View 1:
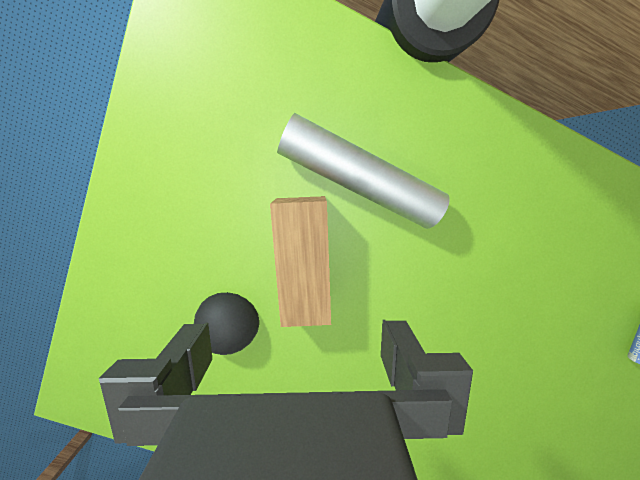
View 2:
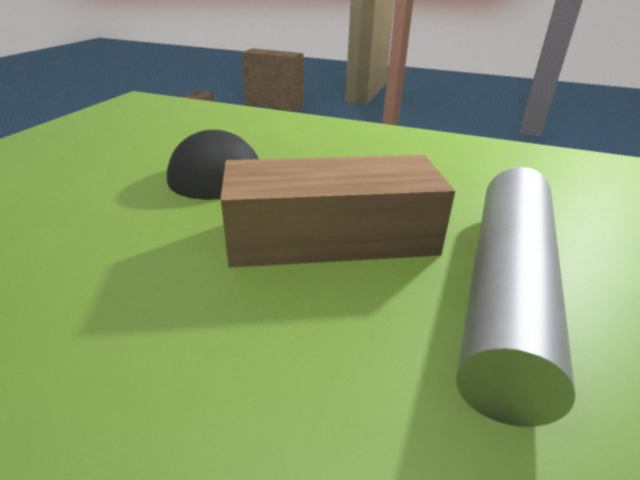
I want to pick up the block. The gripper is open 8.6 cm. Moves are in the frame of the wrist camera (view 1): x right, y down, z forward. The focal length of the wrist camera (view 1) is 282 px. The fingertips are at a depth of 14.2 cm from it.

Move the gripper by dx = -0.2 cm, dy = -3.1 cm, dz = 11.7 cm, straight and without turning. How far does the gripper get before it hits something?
All the way

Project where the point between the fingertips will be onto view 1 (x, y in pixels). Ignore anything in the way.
(304, 260)
